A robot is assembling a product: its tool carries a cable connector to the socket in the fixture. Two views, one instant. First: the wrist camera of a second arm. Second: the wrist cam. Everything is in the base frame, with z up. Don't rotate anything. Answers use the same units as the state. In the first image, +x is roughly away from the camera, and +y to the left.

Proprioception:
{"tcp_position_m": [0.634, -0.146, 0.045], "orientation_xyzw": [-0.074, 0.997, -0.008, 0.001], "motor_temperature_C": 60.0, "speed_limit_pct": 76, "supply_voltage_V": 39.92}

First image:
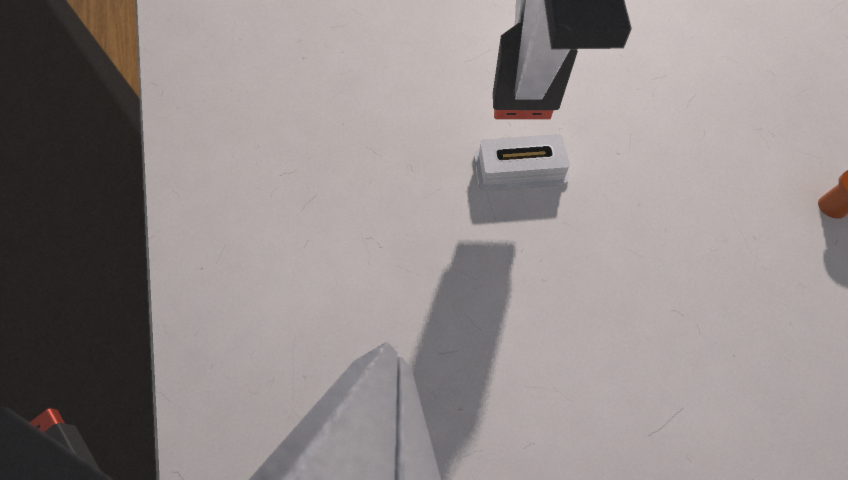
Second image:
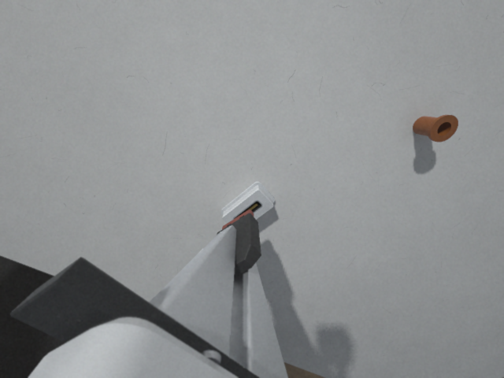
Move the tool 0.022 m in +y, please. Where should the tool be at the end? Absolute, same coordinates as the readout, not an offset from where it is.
[0.634, -0.124, 0.045]
